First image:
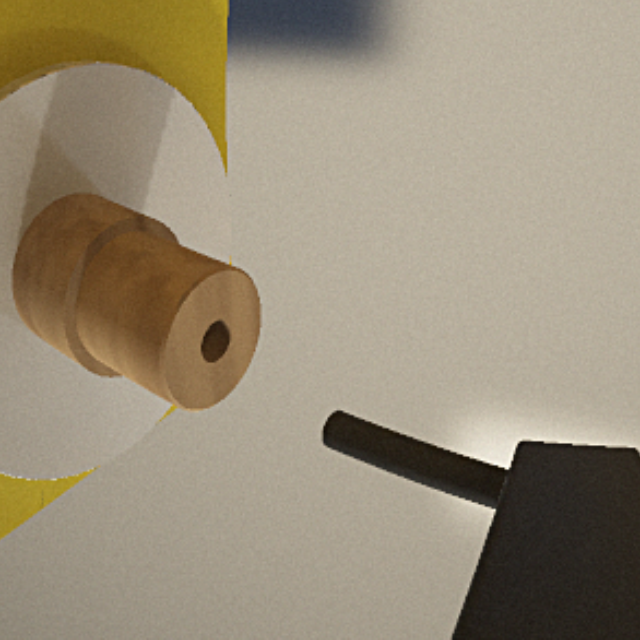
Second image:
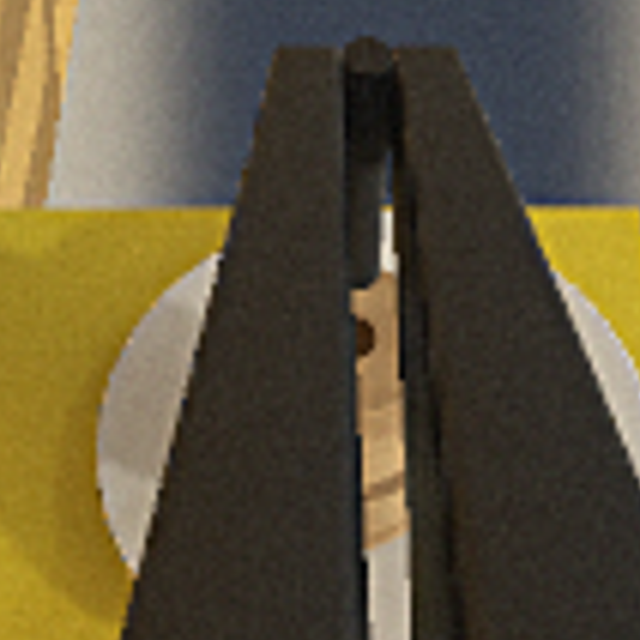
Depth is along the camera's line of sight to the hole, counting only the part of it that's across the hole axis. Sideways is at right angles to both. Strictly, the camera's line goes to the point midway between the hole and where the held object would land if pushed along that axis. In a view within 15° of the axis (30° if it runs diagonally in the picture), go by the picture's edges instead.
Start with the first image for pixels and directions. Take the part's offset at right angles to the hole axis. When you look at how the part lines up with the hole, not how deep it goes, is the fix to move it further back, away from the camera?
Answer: Yes
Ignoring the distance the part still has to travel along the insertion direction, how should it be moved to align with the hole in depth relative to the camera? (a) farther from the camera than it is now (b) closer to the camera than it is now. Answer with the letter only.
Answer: a
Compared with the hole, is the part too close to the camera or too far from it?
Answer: Too close
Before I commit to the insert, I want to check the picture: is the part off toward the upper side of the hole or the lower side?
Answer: It's off toward the lower side in the picture.
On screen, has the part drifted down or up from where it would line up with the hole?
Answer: Down
